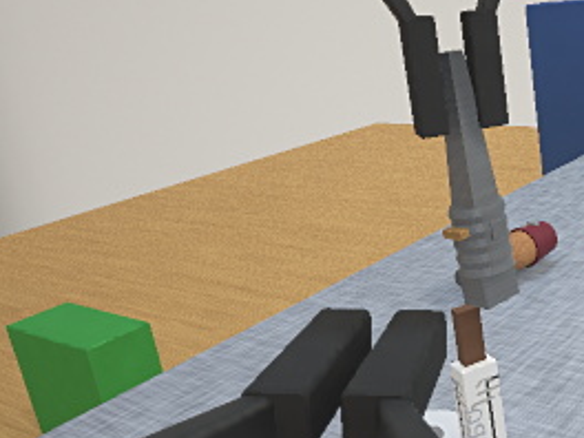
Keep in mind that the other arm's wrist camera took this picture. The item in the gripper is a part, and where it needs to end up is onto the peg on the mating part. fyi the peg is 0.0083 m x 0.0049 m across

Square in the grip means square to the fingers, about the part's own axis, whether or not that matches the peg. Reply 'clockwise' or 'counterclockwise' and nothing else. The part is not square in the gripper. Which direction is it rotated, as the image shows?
counterclockwise
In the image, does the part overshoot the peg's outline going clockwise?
No.
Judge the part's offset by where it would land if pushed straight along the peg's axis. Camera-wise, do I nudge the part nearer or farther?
farther
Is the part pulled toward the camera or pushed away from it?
pulled
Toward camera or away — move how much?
18.3 mm away from the camera.
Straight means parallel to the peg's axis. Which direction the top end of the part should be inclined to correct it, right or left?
It should be inclined to the right.
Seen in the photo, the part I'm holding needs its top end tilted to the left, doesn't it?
No
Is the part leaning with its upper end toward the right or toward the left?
Its upper end is leaning toward the left.
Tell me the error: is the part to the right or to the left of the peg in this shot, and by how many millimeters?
To the right, 9.2 millimeters
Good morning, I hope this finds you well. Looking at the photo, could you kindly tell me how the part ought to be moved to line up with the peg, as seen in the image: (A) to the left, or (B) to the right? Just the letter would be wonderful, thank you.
A
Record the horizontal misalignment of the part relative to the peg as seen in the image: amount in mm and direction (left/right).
9.2 mm right
